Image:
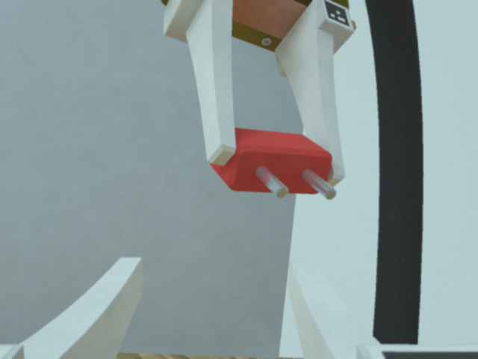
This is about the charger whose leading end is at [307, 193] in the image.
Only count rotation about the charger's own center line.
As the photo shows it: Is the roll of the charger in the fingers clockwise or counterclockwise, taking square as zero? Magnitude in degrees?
counterclockwise, 9°

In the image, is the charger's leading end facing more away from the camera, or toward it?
toward
